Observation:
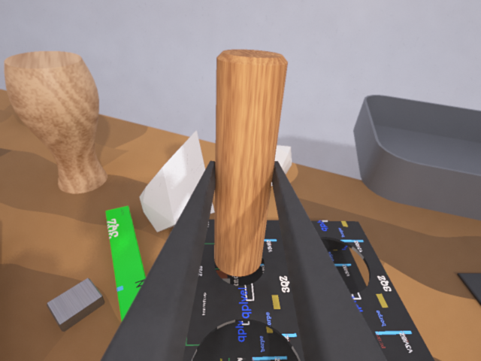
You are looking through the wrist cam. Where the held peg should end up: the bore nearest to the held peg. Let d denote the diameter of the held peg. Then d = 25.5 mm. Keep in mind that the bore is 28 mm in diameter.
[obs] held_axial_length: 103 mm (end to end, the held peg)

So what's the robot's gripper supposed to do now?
Tilt the held peg's back end 6 degrees closer to the camera, pivoting on its tip. Shift the held peg 1 mm right and 1 mm farther from the camera. Then guide it straight in.
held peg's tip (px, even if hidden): [237, 259]
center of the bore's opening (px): [239, 263]
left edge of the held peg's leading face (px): [218, 257]
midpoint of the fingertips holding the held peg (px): [243, 171]
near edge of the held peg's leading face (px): [235, 275]
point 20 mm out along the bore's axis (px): [242, 238]
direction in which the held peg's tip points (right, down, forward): [-0.06, 0.85, 0.52]
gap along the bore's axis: 4 mm
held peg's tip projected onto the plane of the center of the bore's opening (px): [237, 264]
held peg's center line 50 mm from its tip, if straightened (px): [246, 188]
